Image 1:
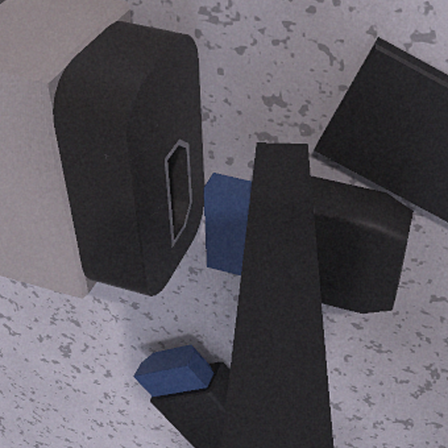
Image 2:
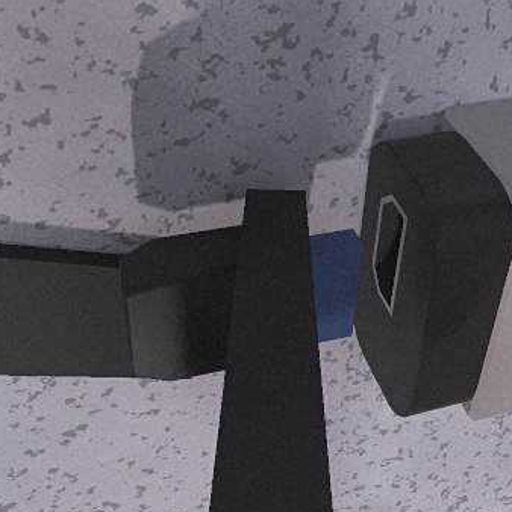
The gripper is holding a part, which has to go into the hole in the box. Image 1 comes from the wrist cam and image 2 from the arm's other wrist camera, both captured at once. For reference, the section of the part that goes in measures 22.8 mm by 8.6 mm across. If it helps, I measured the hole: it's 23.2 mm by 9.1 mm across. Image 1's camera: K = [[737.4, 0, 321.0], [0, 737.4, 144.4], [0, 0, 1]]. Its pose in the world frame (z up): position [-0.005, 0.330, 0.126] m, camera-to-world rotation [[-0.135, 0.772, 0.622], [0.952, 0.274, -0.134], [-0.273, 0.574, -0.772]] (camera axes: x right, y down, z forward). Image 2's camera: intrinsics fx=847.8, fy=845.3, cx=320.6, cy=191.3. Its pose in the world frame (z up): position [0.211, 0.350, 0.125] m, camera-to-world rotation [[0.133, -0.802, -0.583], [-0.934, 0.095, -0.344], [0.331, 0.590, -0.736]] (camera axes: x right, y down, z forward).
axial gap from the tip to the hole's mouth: 9.9 mm
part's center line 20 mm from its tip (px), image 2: (246, 296)
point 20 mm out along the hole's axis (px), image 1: (265, 209)
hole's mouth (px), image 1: (179, 189)
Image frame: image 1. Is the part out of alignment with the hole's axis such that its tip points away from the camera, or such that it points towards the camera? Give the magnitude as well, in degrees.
0.9° towards
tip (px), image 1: (212, 215)
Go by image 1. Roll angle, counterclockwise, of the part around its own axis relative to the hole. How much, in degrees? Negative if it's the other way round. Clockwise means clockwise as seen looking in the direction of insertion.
0.0
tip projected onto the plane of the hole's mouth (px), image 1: (169, 205)
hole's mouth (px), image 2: (387, 250)
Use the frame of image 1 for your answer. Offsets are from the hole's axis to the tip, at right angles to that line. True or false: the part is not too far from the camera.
True
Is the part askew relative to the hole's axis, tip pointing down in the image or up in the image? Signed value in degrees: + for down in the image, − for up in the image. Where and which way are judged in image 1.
0.4
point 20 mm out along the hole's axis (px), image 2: (290, 269)
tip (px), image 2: (350, 277)
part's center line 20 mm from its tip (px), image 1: (302, 237)
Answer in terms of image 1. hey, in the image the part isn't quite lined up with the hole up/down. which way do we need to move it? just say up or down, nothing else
up
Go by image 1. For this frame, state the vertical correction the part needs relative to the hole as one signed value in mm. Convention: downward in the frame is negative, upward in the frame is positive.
+3.9 mm
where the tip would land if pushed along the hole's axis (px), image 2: (398, 267)
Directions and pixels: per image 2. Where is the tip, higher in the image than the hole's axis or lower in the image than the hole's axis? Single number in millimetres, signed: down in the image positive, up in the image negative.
3.7
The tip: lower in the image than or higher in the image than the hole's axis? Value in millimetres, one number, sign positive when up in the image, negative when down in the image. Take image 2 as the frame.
-3.7
